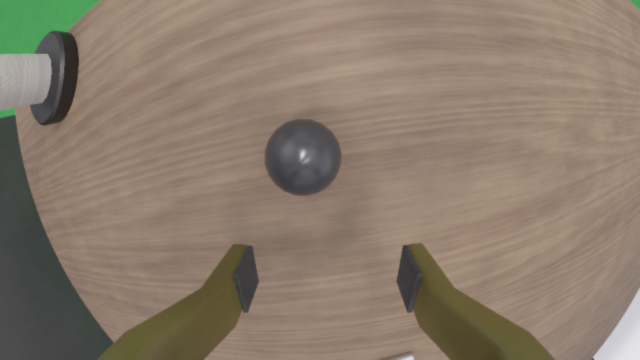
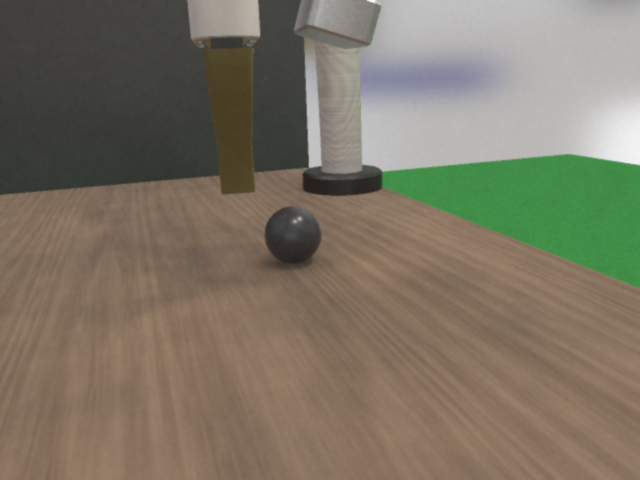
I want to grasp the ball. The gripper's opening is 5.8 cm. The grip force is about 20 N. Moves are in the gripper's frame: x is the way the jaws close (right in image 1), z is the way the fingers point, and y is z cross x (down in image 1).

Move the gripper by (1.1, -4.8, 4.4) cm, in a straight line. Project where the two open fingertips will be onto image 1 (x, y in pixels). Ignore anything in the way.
(291, 131) and (404, 131)

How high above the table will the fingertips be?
1.5 cm

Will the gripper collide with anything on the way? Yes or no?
Yes
